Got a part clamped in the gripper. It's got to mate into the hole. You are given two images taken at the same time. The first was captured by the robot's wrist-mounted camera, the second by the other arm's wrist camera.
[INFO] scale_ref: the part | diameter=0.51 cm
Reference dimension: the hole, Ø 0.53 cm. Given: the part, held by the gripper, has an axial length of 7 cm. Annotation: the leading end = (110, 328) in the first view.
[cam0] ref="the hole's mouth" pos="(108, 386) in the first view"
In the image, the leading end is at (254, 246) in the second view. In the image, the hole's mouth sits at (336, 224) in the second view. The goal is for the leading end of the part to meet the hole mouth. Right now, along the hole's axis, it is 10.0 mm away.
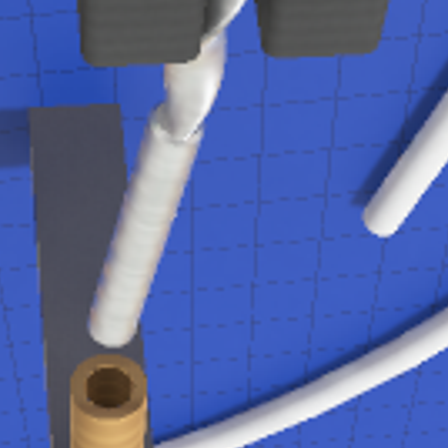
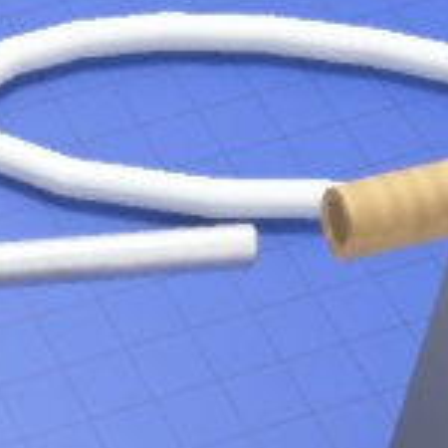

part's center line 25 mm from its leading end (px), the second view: (34, 263)
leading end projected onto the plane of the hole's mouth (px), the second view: (335, 227)
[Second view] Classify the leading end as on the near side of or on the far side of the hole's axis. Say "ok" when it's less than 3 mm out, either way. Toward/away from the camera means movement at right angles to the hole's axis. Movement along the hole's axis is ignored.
ok
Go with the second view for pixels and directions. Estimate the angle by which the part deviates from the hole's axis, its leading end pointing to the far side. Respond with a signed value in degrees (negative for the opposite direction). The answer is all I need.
-5
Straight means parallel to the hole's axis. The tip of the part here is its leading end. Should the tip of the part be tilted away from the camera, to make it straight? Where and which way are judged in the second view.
Yes
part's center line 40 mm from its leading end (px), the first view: (201, 47)
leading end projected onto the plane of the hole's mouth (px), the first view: (108, 382)
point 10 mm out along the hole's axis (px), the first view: (110, 332)
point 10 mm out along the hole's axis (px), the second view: (254, 242)
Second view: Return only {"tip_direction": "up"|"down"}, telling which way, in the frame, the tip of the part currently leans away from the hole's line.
{"tip_direction": "down"}
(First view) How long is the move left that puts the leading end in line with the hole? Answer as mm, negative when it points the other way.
-0.1
